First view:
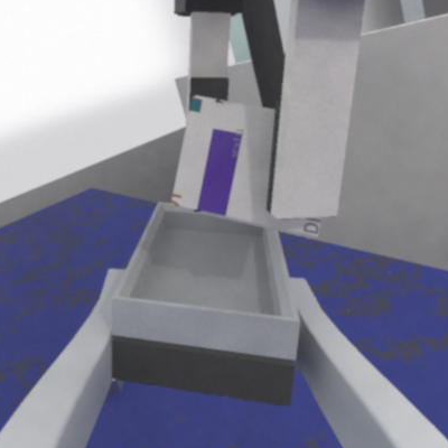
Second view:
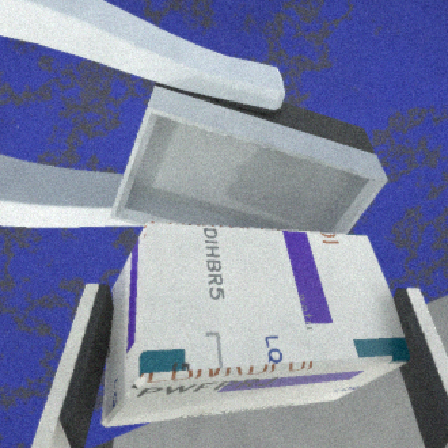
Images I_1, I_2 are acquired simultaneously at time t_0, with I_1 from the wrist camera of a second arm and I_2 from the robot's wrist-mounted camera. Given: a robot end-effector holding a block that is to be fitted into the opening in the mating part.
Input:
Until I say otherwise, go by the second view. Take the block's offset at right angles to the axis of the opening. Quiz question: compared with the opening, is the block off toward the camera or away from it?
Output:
Away from it

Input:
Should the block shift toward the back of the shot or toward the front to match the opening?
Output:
Toward the front

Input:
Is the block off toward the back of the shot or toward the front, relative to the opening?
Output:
Toward the back

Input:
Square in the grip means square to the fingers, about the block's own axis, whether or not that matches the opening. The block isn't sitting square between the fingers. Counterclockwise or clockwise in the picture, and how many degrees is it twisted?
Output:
Clockwise, 22°

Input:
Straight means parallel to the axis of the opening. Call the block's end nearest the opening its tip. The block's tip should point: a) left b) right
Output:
b

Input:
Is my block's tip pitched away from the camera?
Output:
No.

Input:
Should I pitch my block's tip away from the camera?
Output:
Yes.

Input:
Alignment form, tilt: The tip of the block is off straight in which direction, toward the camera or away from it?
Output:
The tip is off straight by 12° toward the camera.

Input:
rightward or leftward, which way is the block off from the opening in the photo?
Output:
leftward
